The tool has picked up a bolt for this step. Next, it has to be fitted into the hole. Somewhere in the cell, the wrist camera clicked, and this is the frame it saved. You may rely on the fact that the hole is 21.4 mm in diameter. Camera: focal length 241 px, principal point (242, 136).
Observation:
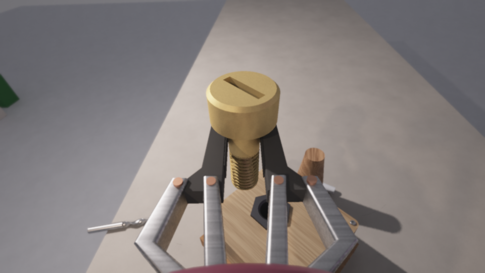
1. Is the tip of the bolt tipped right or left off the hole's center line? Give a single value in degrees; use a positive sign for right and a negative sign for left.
-2
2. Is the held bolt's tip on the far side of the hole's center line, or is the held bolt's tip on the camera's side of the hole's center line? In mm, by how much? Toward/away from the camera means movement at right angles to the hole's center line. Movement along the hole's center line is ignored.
camera's side, 24 mm
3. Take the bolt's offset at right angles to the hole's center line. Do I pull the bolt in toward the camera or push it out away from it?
Push it out away from the camera, 24 mm.
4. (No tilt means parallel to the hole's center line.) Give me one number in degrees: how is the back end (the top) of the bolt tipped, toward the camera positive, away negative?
+2°
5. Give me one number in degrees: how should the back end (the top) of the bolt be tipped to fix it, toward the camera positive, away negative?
-2°
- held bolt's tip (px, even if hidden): (244, 179)
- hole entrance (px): (270, 209)
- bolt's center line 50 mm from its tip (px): (243, 127)
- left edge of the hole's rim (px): (260, 208)
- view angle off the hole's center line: 32°
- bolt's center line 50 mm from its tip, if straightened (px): (241, 125)
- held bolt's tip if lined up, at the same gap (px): (274, 156)
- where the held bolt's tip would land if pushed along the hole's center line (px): (247, 231)
